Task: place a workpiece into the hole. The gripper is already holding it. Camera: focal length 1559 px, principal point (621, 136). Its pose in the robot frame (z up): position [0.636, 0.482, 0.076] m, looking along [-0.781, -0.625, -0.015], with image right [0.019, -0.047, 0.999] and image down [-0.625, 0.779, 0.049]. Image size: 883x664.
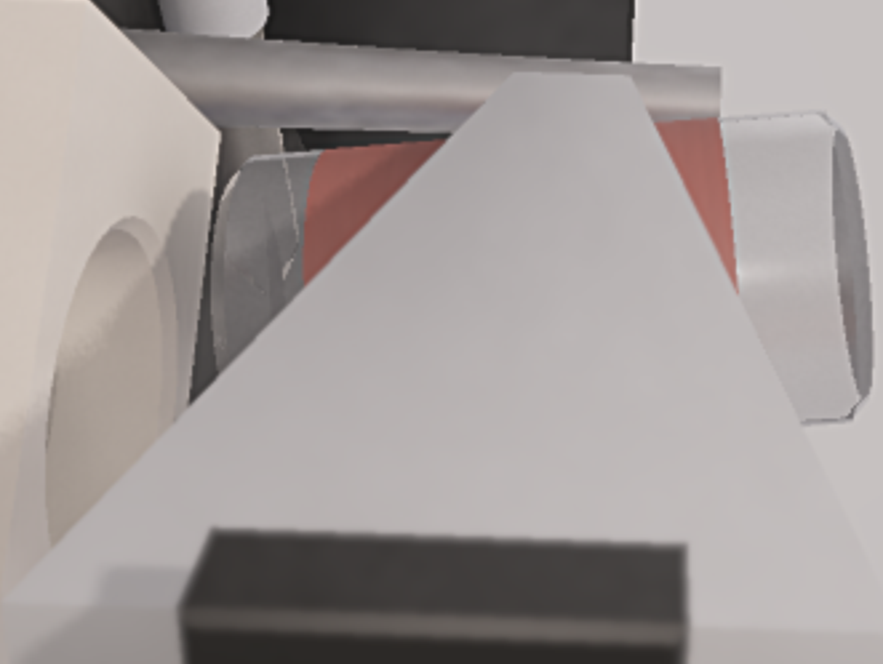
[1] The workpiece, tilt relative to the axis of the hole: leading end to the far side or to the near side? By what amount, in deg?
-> 2° to the far side
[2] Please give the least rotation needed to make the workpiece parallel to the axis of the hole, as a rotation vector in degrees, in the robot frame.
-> [-6, -5, 0]
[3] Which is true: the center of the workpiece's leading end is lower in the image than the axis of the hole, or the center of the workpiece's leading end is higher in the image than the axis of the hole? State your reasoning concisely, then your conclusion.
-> Leading end at (251, 311), hole at (119, 408)
Gap along the axis ≈ 9.7 mm
Pushed straight in, it lands at (168, 307)
Its miss has a component of 103.6 px toward the top of the picture
Scale that way ≈ 9.1 px/mm
Offset = 103.6 / 9.1 = 11.4 mm
Final answer: higher
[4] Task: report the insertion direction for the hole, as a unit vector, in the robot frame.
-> [0.00, 0.00, -1.00]
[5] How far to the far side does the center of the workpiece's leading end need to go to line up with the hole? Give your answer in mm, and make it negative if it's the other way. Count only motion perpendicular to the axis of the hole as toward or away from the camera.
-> -14.1
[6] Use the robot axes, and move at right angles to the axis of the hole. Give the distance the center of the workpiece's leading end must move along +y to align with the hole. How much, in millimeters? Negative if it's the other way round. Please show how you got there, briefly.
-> Move toward the bottom of the picture ≈ 11.4 mm, along [-0.50, 0.87, 0.00]
Move to the far side ≈ -14.1 mm, along [-0.87, -0.50, 0.00]
y: 11.4 × 0.87 + -14.1 × -0.5 = 17.0 mm
Final answer: +17.0
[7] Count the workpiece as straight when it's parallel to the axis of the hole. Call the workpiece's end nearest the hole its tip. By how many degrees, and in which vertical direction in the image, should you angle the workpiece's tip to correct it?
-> 7° up
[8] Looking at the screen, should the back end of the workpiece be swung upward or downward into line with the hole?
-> downward
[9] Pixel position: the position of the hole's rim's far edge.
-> (171, 405)
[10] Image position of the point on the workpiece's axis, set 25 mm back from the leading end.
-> (465, 294)
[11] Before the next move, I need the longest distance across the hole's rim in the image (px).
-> 366
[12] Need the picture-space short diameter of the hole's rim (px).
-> 116
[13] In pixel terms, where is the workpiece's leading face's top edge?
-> (246, 175)
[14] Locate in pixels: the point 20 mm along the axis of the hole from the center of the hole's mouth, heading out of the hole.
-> (306, 418)
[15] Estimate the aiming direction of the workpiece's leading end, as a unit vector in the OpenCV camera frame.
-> [-1.00, 0.08, 0.02]
